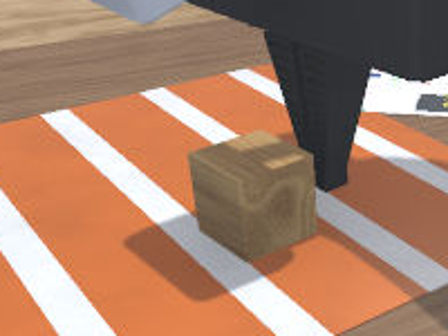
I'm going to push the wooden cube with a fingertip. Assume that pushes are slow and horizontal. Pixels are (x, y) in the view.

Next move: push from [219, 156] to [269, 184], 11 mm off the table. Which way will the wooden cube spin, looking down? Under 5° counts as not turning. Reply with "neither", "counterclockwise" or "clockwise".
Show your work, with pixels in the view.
In the view, it goes mostly right.
The center of mass is at [254, 193]. Projected to the push's height, it's at [255, 207].
The push's line passes above the center of mass.
Pushing right, above the center of mass, turns it clockwise.
Answer: clockwise
